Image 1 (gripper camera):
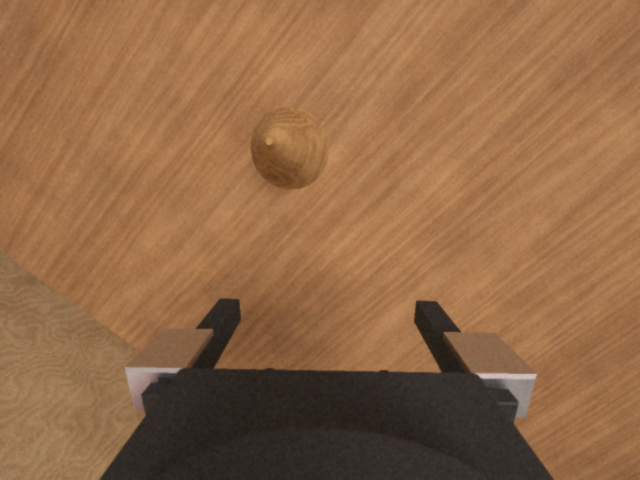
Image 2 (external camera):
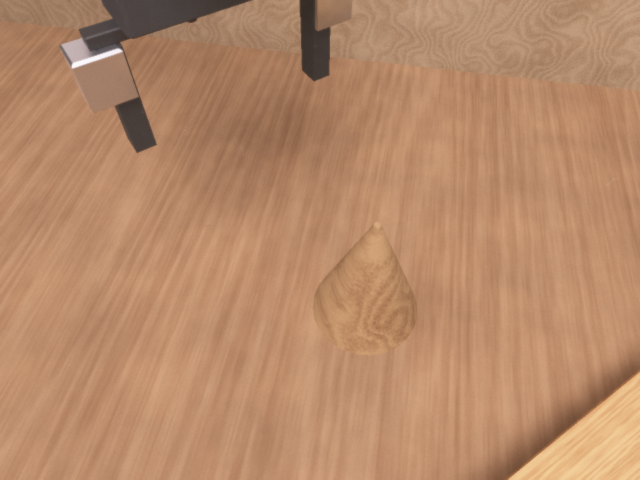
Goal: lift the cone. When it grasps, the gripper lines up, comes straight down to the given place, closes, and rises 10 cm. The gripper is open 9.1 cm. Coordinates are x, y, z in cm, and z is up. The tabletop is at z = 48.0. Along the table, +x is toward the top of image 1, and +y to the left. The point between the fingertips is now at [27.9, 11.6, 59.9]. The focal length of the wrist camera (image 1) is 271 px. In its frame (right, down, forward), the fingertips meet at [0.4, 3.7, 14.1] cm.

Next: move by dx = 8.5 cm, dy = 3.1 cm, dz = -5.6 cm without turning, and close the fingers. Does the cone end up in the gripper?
Yes

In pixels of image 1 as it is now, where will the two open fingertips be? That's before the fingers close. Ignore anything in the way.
[208, 145] and [349, 145]

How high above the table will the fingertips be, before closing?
6.2 cm

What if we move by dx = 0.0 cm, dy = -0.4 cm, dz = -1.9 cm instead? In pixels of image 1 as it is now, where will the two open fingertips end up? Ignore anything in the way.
[256, 292] and [411, 294]

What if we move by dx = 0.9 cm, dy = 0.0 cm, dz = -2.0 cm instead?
[249, 278] and [405, 279]

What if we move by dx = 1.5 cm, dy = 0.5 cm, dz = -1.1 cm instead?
[235, 274] and [400, 275]

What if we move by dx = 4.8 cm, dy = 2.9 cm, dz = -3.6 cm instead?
[204, 208] and [354, 208]

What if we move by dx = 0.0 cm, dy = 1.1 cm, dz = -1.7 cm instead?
[230, 293] and [385, 295]

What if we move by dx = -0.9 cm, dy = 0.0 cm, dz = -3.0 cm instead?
[256, 297] and [398, 299]

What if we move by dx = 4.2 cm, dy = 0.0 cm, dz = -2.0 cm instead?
[245, 223] and [410, 224]

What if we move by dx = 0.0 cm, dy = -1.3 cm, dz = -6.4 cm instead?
[283, 266] and [405, 266]
